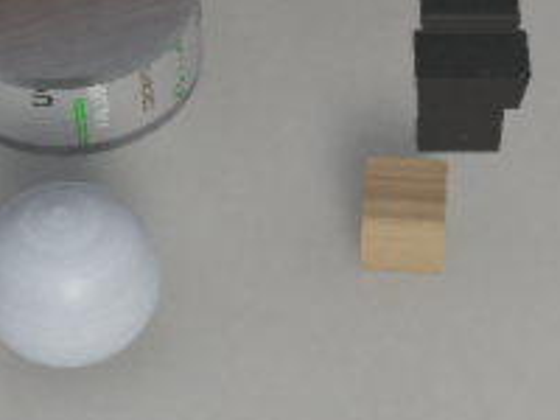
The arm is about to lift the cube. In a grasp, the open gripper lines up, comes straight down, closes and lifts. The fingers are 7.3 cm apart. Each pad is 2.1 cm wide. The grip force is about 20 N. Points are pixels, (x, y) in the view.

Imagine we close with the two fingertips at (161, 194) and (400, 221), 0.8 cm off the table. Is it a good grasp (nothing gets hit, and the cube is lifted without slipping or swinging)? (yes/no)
no
